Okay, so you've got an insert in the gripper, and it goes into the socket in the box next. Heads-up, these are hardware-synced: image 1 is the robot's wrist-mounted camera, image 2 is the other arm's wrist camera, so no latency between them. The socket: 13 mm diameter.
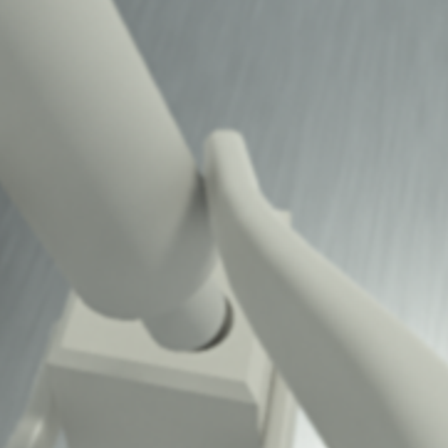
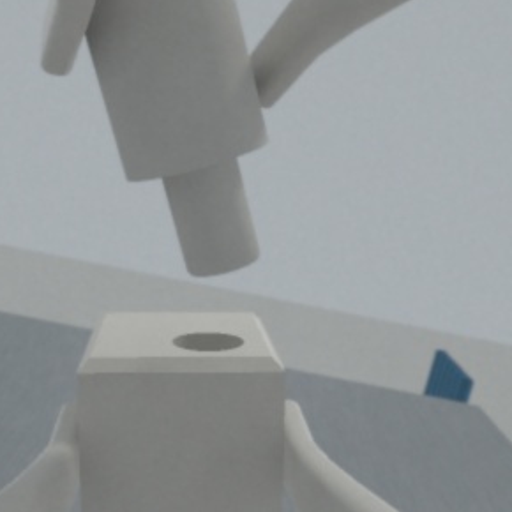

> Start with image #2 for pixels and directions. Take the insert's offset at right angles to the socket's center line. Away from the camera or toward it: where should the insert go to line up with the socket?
Away from it
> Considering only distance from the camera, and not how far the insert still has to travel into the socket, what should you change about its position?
Move it farther from the camera
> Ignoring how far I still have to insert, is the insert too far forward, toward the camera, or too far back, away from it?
It's too far forward.
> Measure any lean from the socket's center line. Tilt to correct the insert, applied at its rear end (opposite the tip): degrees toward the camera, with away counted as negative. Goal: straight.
-5°
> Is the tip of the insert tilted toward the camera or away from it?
away
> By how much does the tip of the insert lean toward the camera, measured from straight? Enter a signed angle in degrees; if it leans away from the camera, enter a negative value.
-5°
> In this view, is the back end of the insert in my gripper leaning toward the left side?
Yes
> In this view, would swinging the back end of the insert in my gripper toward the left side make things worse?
Yes
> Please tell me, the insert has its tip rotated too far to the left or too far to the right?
Too far to the right.
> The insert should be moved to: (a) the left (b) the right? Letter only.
a
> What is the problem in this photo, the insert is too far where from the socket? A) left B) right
B
